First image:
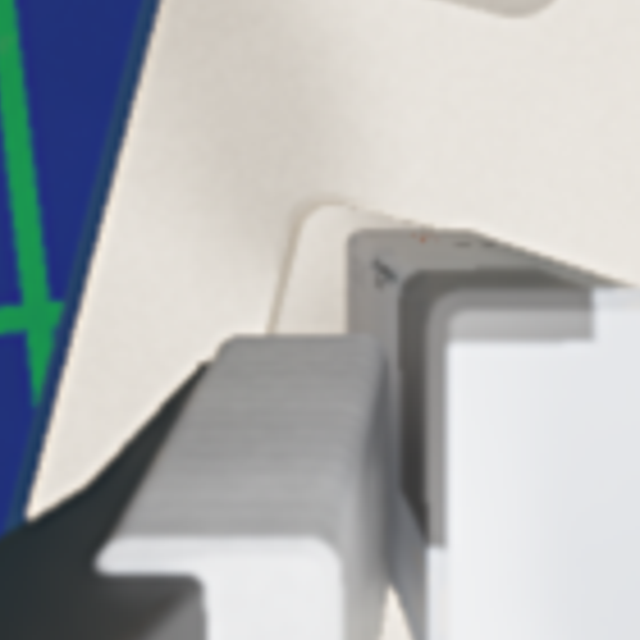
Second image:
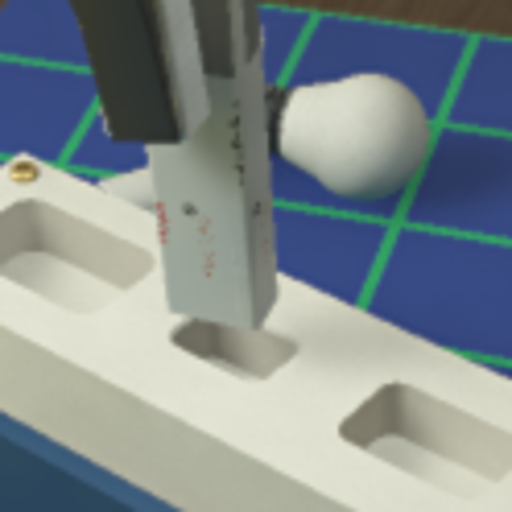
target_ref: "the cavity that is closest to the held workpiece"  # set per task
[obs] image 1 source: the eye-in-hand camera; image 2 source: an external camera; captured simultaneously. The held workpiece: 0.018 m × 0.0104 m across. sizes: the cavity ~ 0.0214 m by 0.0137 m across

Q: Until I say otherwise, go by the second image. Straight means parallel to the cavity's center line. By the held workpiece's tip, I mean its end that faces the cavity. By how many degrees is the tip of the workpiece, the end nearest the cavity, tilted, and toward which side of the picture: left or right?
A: 5° to the right
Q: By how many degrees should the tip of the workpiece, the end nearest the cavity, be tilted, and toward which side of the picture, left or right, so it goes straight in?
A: 5° to the left
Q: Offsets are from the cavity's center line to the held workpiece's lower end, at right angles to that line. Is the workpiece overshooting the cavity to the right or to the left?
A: left
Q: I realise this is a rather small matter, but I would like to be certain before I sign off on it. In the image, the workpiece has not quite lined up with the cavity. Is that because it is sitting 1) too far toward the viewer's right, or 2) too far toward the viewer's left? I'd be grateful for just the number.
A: 2
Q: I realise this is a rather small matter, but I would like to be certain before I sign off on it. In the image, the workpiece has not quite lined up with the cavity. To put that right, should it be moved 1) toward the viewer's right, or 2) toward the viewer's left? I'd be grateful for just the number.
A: 1
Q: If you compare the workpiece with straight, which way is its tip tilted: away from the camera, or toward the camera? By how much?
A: Away from the camera, 4 degrees
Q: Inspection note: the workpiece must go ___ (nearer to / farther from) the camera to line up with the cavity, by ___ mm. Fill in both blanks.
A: Farther from, 5 mm
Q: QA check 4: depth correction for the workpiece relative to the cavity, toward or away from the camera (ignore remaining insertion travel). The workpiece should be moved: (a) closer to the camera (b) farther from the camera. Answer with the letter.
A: b
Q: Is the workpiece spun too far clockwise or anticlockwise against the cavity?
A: anticlockwise
